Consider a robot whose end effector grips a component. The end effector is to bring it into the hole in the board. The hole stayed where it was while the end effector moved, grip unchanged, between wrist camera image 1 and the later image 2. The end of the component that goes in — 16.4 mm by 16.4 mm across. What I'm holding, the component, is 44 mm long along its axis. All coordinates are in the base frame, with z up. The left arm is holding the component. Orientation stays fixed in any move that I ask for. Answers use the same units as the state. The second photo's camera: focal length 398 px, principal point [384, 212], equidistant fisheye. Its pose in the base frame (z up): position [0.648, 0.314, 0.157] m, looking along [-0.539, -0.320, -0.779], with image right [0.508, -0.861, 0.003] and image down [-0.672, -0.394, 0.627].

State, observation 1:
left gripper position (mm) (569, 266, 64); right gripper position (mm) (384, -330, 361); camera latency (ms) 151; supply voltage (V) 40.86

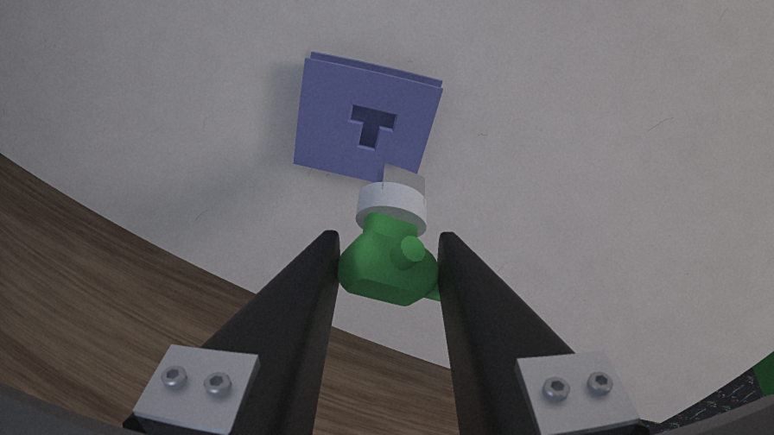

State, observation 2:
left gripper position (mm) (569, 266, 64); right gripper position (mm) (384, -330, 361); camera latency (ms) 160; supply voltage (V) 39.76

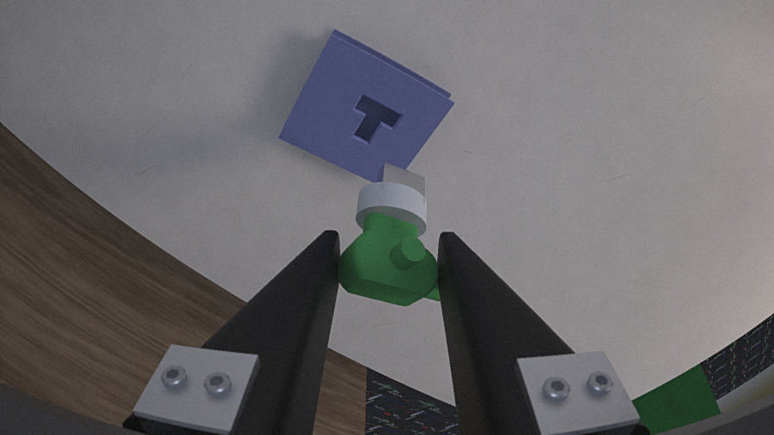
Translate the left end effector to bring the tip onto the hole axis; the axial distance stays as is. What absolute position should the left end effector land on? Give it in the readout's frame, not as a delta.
(574, 280, 64)

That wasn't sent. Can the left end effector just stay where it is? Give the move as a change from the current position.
(0, 0, 0)
